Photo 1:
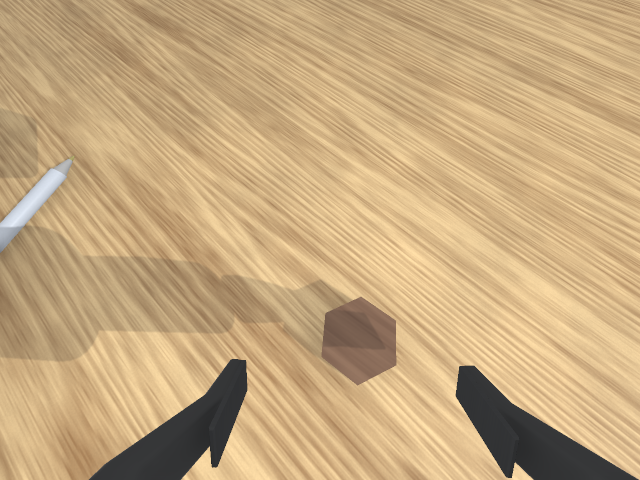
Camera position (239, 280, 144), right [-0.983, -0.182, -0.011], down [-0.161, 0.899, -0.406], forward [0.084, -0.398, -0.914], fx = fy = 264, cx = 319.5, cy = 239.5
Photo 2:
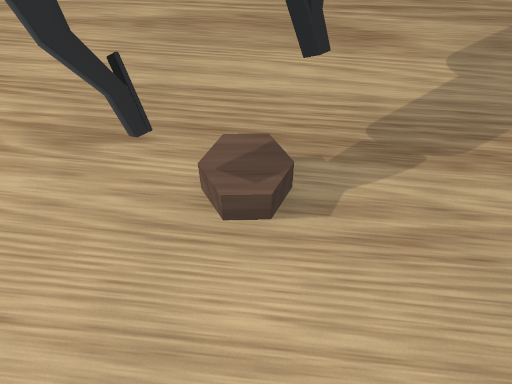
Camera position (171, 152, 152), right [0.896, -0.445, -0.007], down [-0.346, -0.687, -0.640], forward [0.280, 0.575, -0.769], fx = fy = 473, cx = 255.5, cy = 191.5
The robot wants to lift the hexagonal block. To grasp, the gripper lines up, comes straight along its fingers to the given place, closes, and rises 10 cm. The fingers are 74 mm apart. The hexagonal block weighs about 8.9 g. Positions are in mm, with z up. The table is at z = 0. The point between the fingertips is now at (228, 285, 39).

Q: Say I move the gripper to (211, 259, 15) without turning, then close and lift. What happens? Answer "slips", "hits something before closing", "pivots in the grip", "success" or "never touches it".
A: success

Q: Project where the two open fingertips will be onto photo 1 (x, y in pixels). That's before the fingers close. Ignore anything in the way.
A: (310, 317) and (469, 321)
